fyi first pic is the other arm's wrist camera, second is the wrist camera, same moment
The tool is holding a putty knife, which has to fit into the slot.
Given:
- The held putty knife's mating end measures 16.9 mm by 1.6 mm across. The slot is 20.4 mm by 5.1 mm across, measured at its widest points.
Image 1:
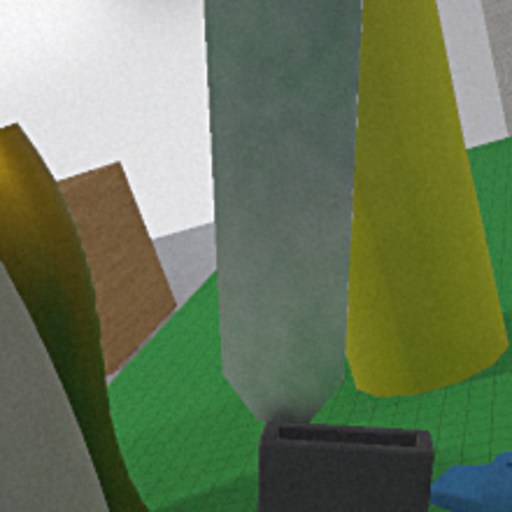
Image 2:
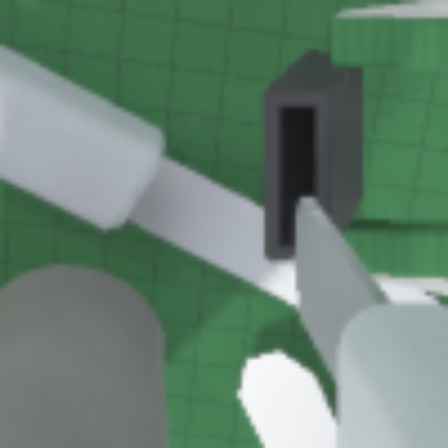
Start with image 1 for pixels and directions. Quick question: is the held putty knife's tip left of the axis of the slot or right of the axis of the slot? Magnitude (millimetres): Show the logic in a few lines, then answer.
Tip at (283, 420), slot at (347, 435)
Gap along the axis ≈ 1.8 mm
Pushed straight in, it lands at (283, 432)
Its miss has a component of 64.3 px left
Scale that way ≈ 6.84 px/mm
Offset = 64.3 / 6.84 = 9.4 mm
Final answer: 9.4 mm left
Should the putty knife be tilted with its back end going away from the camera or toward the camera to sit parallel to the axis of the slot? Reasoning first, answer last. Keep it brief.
If it were straight, the putty knife would be seen about 70° from end-on
It's seen about 54° from end-on
Its back end leans 70 - 54 = 16° toward the camera, so its tip points away from the camera
Final answer: Away
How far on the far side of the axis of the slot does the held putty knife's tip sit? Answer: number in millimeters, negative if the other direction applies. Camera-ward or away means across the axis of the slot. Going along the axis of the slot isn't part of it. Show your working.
Image 1: tip at (283, 420), slot at (347, 435)
Image 2: tip at (297, 244), slot at (297, 177)
Let g be the gap along the axis, d the offset away from image 1's camera, and s the offset to the right in image 1
s ≈ -9.4 mm
In image 1 it looks 1.6 mm out along the axis: 0.94 g + 0.35 d + 0.01 s = 1.6
In image 2 it looks 5.5 mm across the axis (right is positive): -0.79 d - 0.61 s = 5.5
Solving: g = 1.7 mm, d = 0.3 mm
Final answer: +0.3
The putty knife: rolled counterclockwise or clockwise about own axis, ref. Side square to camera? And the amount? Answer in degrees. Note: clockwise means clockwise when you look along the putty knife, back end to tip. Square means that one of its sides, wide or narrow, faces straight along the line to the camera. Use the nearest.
6 deg clockwise
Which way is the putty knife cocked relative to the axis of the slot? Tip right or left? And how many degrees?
1 deg right
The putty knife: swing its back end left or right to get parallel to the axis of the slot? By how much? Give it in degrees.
1 deg right
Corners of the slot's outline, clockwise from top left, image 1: (279, 425), (416, 433), (418, 446), (276, 437)
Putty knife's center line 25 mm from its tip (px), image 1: (283, 261)
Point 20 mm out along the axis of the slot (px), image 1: (355, 299)
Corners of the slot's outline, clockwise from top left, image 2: (278, 104), (315, 105), (315, 247), (280, 246)
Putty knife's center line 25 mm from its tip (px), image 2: (325, 288)
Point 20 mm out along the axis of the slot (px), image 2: (277, 205)
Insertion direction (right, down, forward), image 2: [0.03, -0.26, 0.97]
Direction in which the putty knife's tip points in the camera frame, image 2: [-0.25, -0.26, 0.93]
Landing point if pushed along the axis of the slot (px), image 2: (299, 241)
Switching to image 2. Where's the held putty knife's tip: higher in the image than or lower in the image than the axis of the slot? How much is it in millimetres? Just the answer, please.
9.4 mm lower
